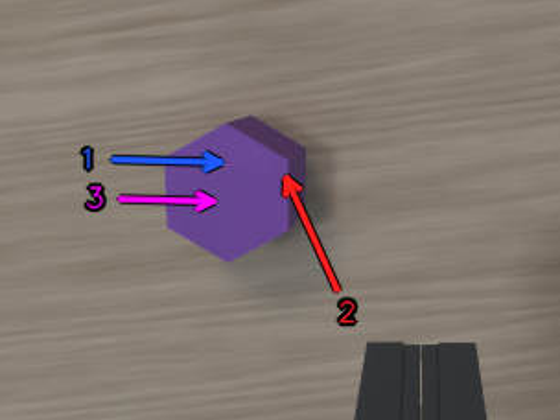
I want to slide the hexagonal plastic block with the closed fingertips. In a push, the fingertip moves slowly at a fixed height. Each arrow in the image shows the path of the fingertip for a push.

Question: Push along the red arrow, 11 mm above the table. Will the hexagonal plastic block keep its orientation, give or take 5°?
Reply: No

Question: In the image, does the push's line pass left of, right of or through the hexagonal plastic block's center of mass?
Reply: Right of it

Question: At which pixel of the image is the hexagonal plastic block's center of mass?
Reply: (240, 185)

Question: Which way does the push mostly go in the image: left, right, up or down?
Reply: up

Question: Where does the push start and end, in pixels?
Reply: From (337, 289) to (286, 178)
